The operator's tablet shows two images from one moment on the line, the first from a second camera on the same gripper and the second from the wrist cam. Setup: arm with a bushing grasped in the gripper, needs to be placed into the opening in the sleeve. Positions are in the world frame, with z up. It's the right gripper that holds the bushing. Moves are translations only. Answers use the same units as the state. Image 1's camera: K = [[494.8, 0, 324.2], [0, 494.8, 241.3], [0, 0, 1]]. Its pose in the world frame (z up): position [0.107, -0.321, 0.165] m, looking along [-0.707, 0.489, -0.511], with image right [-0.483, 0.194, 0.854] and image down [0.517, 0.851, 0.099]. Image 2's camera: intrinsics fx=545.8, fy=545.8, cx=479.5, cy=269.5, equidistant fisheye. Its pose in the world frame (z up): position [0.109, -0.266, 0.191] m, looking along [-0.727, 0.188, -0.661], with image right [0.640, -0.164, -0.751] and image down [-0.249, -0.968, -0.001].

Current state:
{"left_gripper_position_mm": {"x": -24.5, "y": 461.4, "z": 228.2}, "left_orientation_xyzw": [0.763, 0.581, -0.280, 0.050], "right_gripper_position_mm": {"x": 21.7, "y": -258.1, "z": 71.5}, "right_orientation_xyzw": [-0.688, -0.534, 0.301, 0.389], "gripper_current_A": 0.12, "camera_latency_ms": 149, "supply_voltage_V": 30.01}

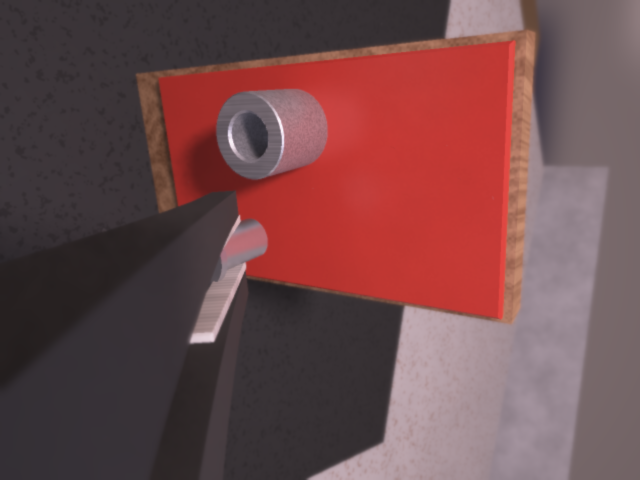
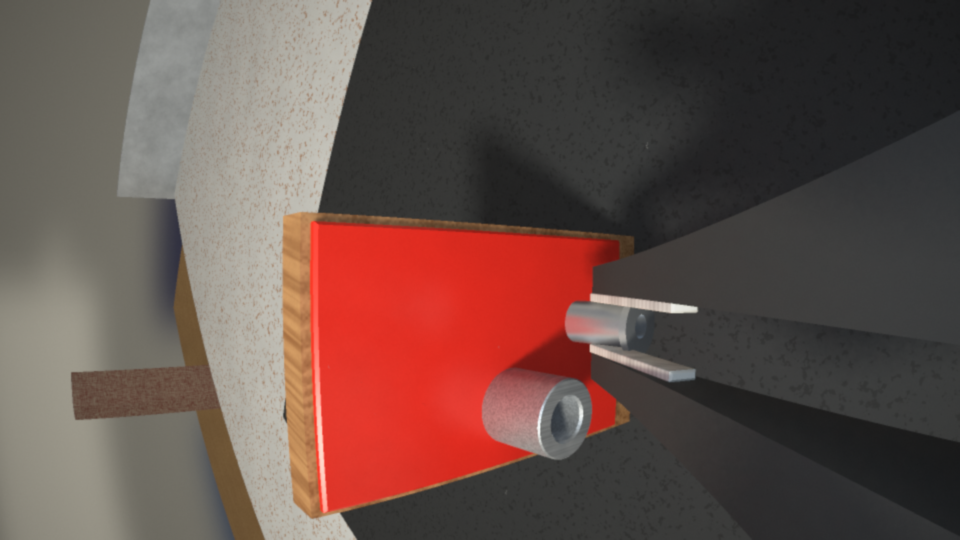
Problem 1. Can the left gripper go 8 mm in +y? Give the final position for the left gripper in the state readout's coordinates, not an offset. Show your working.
Now at {"x": -24.5, "y": 461.4, "z": 228.2}
Move by {"x": 0.0, "y": 8.0, "z": 0.0}
x: -24.5 + 0.0 = -24.5
y: 461.4 + 8.0 = 469.4
z: 228.2 + 0.0 = 228.2
Answer: {"x": -24.5, "y": 469.4, "z": 228.2}
